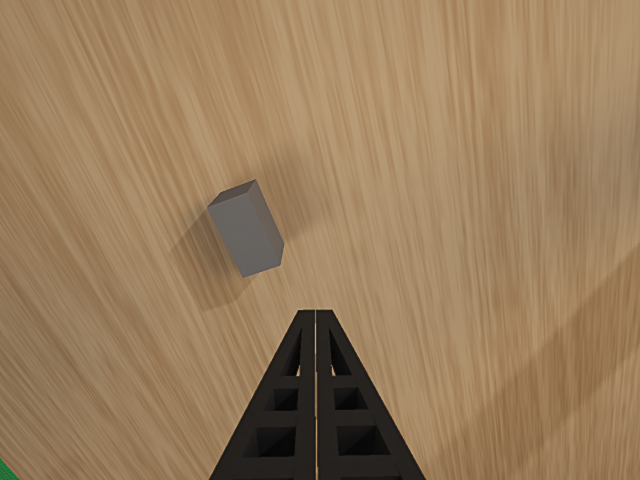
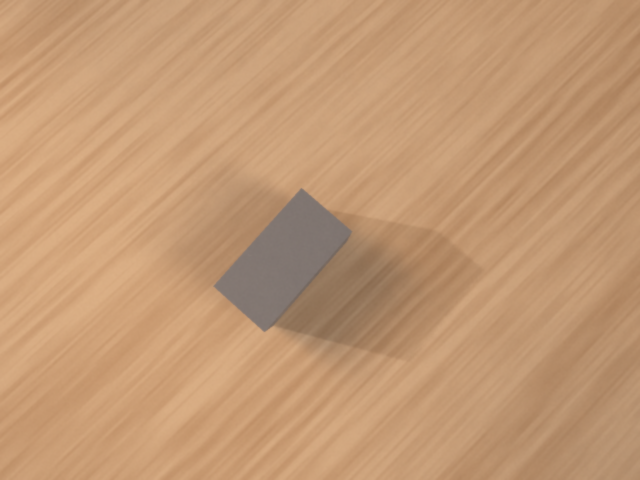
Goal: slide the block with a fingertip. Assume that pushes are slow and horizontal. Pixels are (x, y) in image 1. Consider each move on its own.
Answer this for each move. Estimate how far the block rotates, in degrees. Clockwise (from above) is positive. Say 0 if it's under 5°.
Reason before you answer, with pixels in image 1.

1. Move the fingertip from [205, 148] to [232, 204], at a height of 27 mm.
Center of mass: [249, 227]
The line of the push goes through the center of mass.
That leaves almost no lever to turn it.
Answer: 0

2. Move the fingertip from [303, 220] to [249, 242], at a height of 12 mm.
Center of mass: [249, 227]
Looking along the push, its line passes 10 mm left of the center of mass.
Pushing on the left turns it clockwise.
Answer: 49

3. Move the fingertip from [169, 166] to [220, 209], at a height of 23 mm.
Center of mass: [249, 227]
The line of the push goes through the center of mass.
That leaves almost no lever to turn it.
Answer: 0
